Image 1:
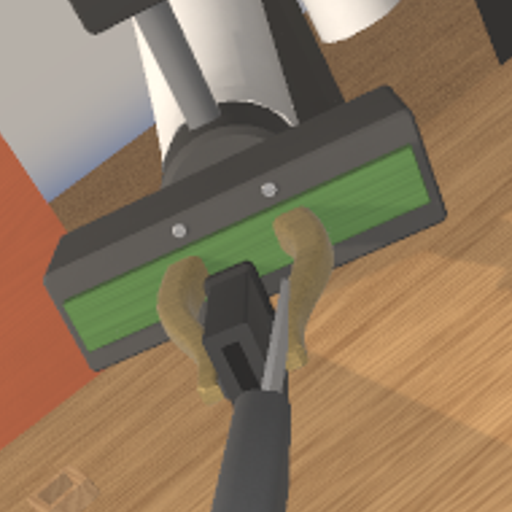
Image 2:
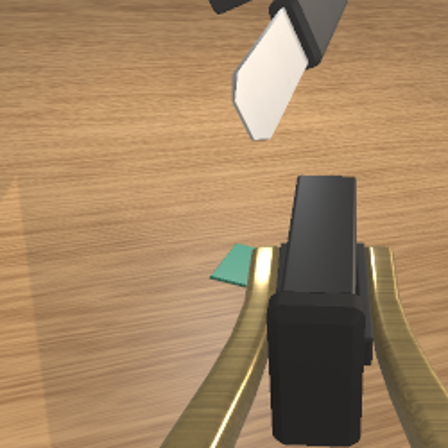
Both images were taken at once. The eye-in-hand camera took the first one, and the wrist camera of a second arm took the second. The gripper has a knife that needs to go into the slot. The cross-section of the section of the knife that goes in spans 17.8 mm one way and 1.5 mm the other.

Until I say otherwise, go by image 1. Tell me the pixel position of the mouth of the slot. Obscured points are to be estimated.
[246, 379]

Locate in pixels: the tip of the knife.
[287, 302]

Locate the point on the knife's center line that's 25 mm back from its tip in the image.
[279, 350]

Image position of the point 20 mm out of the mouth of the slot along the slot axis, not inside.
[245, 414]

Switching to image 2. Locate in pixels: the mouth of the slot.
[326, 232]

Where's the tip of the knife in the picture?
[243, 121]

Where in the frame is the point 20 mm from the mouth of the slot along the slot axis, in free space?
[330, 186]

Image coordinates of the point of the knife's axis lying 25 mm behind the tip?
[267, 80]

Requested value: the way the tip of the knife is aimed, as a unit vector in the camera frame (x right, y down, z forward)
[-0.15, 0.48, -0.86]

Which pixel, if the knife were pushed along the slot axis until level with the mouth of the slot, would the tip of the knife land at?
[233, 150]

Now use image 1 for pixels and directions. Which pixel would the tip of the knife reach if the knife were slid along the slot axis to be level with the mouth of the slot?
[286, 281]

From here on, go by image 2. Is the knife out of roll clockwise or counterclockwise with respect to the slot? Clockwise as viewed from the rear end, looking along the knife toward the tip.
clockwise

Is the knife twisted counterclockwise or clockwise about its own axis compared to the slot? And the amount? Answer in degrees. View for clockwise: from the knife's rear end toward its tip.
23.4 deg clockwise

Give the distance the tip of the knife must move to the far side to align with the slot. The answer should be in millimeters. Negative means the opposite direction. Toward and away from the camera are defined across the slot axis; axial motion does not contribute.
16

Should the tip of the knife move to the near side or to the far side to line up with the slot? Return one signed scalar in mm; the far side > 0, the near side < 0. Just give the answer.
16

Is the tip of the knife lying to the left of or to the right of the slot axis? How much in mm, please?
23 mm left

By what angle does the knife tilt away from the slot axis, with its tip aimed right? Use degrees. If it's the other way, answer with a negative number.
-6.1

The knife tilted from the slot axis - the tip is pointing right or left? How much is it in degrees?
6.1 deg left

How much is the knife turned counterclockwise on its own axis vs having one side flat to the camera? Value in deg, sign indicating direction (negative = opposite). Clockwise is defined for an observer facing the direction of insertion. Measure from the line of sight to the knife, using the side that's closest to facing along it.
35.8

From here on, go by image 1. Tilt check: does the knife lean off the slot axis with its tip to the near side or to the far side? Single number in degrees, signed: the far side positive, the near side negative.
-3.2

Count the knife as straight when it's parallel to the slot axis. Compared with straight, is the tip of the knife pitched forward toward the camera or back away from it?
The tip is pitched forward toward the camera.
